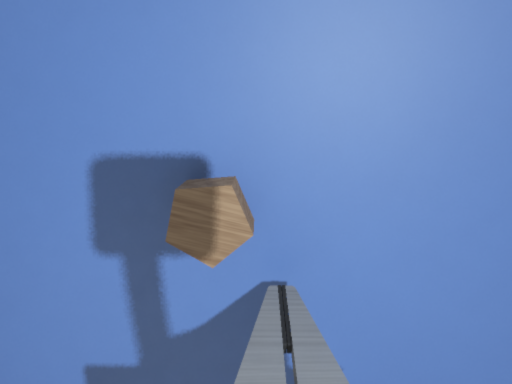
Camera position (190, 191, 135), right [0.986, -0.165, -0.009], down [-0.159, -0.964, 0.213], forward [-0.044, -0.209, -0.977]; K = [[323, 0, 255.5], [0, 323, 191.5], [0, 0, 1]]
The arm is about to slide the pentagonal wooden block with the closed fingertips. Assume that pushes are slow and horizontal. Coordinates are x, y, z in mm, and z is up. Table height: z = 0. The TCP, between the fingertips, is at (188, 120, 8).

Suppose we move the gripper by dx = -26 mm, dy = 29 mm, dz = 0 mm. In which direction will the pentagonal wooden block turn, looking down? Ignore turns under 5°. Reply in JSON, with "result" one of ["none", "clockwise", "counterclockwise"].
{"result": "clockwise"}
